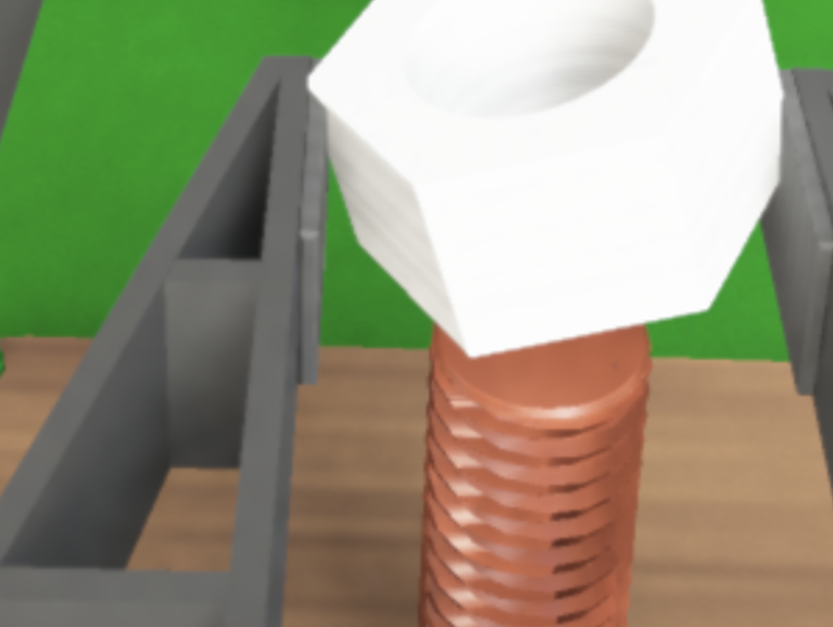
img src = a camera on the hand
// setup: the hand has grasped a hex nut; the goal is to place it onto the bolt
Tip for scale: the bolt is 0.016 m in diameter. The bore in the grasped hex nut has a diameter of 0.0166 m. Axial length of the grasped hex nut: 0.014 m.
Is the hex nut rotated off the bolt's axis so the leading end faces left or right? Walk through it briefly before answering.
Leading end at (575, 201)
10 mm back along its center line: (541, 80)
If it were straight, that would be at (584, 76)
The difference has a component of 43.5 px left
At about 15.59 px/mm, that's 43.5 / 15.59 = 2.8 mm
Its tail end leans asin(2.8 / 10) = 16° that way, so its leading end points right
=> Right
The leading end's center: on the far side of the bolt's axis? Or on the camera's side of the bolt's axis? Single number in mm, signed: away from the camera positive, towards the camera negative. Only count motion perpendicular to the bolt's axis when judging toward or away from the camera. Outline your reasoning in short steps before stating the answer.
Leading end at (575, 201), bolt at (541, 333)
Gap along the axis ≈ 14.4 mm
Pushed straight on, it lands at (563, 366)
Its miss has a component of 30.9 px towards the camera
Scale that way ≈ 10.1 px/mm
Offset = 30.9 / 10.1 = 3.1 mm
=> -3.1
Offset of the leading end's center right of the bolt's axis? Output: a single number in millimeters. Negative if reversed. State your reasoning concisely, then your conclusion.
Leading end at (575, 201), bolt at (541, 333)
Gap along the axis ≈ 14.4 mm
Pushed straight on, it lands at (563, 366)
Its miss has a component of 24.0 px right
Scale that way ≈ 14.38 px/mm
Offset = 24.0 / 14.38 = 1.7 mm
=> 1.7
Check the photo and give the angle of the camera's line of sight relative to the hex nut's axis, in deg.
52°
